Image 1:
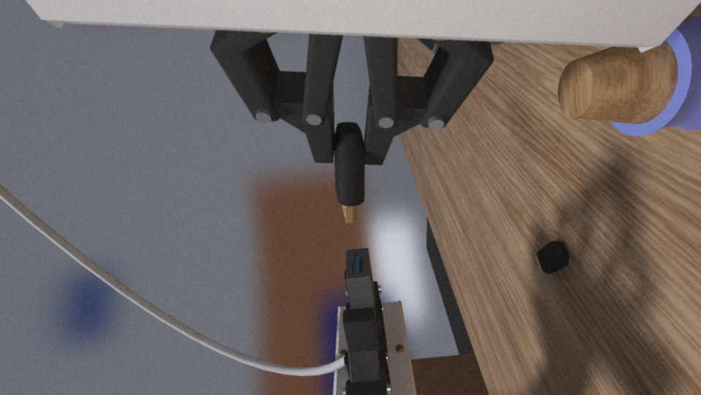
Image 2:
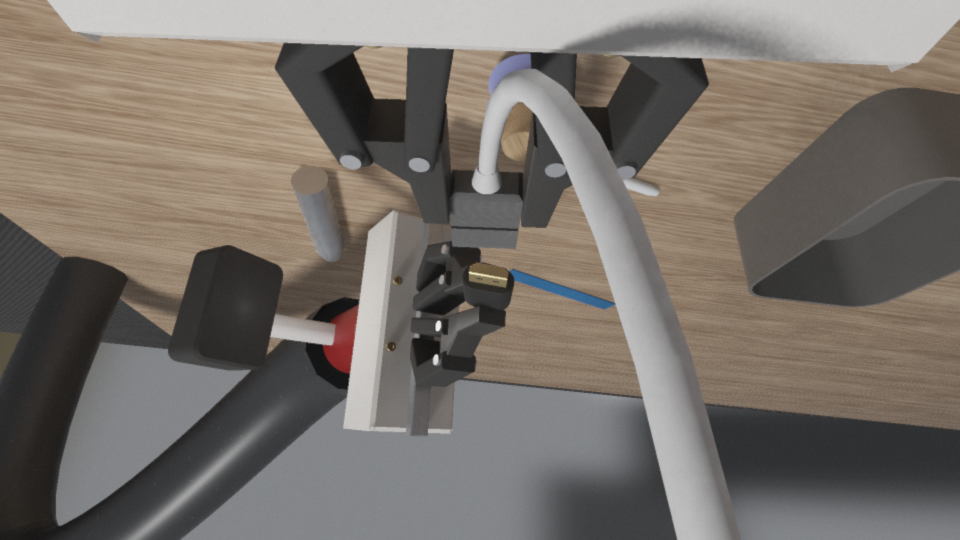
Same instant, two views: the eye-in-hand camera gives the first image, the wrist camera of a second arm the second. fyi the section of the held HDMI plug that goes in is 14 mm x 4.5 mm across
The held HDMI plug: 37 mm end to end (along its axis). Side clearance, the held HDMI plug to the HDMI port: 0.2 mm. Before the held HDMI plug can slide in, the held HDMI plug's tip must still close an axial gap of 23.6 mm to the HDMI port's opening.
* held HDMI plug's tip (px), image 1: (349, 214)
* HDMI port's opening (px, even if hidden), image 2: (484, 233)
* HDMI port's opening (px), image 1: (357, 262)
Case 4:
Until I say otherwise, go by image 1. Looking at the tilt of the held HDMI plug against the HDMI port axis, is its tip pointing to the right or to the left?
left
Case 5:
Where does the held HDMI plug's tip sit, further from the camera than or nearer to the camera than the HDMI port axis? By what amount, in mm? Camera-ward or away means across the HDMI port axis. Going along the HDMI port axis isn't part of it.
further, 2.1 mm
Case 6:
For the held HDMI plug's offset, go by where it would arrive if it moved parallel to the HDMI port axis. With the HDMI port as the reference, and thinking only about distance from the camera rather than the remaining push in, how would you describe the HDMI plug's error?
Further from the camera than the target
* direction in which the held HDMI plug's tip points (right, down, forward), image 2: [0.00, -0.36, -0.93]
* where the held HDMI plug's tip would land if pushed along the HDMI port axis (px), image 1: (357, 259)
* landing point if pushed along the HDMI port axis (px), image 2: (491, 234)
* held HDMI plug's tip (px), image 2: (489, 270)
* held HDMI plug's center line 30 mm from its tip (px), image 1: (348, 145)
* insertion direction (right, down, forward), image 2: [0.01, -0.48, -0.88]
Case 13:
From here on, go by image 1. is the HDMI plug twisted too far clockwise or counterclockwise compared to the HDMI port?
counterclockwise
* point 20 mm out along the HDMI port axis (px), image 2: (483, 265)
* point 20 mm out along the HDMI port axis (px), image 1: (351, 224)
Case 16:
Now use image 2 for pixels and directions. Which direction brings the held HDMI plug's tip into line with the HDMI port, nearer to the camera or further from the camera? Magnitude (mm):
further, 0.1 mm
